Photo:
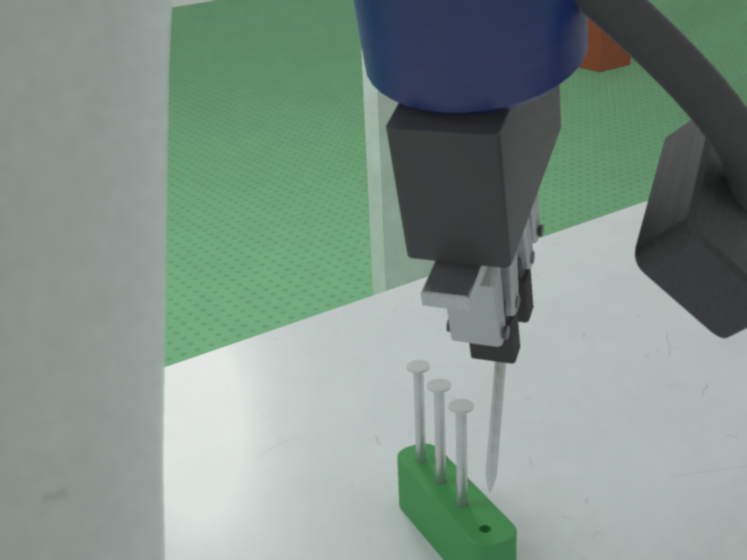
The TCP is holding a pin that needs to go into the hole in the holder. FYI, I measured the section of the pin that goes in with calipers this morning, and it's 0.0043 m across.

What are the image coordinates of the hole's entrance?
[485, 528]
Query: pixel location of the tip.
[489, 492]
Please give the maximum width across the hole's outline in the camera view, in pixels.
13
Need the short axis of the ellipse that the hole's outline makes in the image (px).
8
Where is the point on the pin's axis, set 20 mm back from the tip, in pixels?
[494, 440]
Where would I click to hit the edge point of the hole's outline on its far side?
[485, 524]
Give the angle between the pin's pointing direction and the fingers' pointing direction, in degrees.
35
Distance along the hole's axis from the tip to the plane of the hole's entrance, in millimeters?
19 mm
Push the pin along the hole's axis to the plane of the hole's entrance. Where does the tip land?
[489, 533]
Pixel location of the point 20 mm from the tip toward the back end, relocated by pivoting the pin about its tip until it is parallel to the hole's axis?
[489, 446]
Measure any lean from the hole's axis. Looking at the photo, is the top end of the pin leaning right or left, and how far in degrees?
Right, 5°
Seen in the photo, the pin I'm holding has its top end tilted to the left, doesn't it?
No
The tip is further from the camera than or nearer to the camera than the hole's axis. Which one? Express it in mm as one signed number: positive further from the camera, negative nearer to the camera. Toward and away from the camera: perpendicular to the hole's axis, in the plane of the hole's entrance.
-3
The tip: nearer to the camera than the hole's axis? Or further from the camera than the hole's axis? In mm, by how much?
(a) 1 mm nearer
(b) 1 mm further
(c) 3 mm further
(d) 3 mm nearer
d
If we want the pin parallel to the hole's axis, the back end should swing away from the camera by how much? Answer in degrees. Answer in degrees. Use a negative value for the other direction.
-17
